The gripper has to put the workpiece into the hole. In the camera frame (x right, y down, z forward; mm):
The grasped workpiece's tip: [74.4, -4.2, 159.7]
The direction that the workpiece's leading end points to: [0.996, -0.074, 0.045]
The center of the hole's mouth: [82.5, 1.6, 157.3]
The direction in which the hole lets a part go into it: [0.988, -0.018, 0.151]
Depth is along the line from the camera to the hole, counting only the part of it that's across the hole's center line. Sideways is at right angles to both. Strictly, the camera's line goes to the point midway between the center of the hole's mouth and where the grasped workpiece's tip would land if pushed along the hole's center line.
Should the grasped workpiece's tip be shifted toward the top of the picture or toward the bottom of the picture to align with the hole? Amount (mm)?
Down, 5.9 mm
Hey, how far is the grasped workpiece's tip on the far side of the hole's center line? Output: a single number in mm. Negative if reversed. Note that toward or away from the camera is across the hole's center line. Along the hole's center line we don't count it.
+3.6
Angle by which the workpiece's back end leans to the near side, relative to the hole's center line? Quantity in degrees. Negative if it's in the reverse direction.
-6
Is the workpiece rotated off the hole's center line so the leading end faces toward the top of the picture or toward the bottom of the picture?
Up
